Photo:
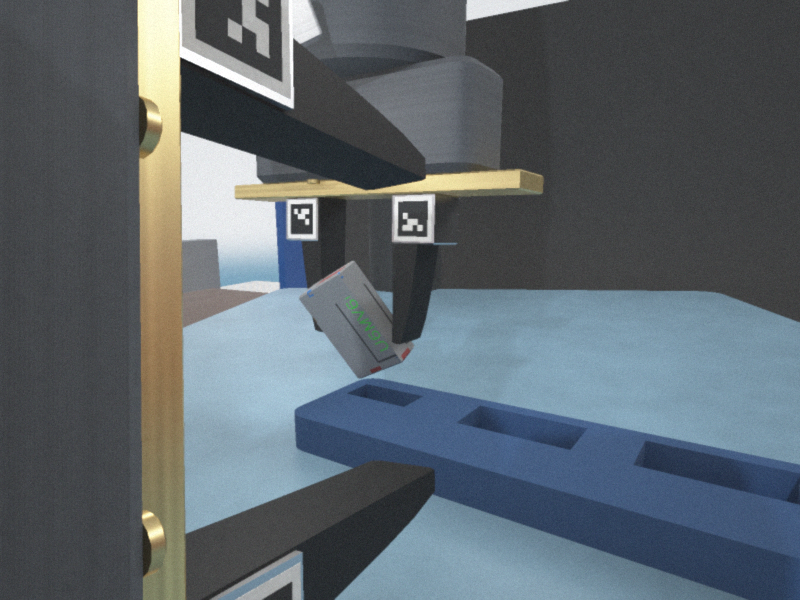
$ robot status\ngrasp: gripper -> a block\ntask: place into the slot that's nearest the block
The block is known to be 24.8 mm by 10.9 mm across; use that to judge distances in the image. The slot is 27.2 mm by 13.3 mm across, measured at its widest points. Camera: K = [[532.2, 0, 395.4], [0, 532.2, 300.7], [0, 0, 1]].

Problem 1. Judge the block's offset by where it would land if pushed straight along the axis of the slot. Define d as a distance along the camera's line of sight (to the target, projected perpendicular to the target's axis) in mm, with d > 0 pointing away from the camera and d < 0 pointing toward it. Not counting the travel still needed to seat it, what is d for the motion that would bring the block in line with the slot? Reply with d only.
-1.9
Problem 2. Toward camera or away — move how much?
1.9 mm toward the camera.
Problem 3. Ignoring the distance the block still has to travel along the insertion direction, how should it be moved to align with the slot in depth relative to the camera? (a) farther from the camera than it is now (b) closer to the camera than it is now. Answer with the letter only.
b
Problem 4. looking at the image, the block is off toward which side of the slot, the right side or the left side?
the right side
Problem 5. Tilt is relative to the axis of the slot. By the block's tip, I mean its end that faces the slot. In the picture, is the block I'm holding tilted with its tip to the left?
No
